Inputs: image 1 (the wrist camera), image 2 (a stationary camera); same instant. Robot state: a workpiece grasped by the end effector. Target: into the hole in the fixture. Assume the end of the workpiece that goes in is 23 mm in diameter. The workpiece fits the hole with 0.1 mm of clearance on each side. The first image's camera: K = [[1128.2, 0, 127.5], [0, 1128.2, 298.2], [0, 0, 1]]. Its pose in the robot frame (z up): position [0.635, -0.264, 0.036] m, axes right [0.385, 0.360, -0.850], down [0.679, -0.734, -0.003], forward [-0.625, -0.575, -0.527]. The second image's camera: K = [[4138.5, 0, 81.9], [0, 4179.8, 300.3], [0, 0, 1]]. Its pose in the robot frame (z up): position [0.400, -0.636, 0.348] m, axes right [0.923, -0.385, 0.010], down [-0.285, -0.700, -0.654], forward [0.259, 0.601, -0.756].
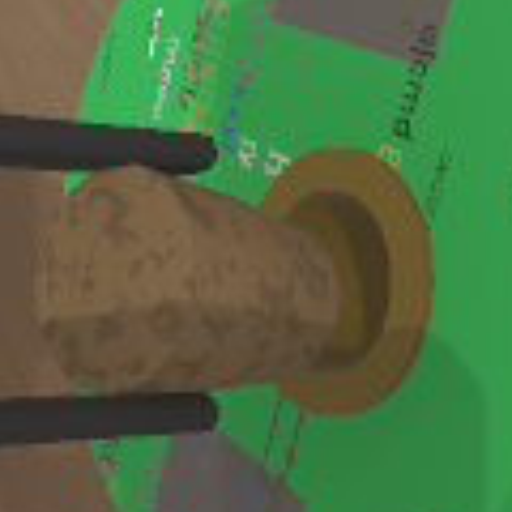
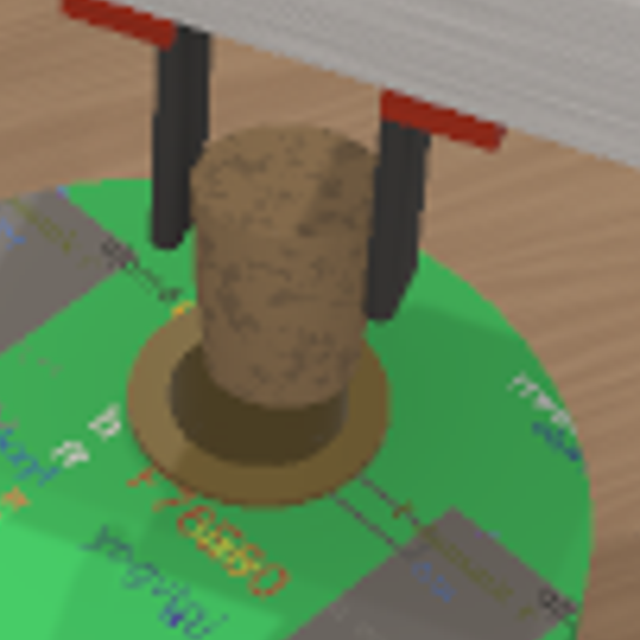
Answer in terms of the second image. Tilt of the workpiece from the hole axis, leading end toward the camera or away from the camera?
Toward
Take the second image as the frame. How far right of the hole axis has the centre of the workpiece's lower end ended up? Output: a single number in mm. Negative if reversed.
3
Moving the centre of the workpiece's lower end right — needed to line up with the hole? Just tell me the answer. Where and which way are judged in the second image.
No
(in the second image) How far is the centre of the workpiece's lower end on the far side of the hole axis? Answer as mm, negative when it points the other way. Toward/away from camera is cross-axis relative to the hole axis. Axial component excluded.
-1
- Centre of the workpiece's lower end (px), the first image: [273, 302]
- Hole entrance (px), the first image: [324, 281]
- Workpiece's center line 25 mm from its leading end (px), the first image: [124, 280]
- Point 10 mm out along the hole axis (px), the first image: [261, 280]
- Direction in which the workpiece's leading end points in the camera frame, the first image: [0.72, 0.10, 0.69]
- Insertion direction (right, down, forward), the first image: [0.85, 0.00, 0.53]
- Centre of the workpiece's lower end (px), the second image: [281, 359]
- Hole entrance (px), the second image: [258, 396]
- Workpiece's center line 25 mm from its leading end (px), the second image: [289, 195]
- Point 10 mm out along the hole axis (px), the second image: [262, 345]
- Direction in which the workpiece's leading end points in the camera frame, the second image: [-0.01, 0.81, 0.59]
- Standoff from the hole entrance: 8 mm
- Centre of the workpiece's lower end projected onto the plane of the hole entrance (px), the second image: [278, 402]
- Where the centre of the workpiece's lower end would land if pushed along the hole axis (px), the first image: [325, 302]
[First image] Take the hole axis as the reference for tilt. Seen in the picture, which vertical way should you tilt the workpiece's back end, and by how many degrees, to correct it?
Down, 5°
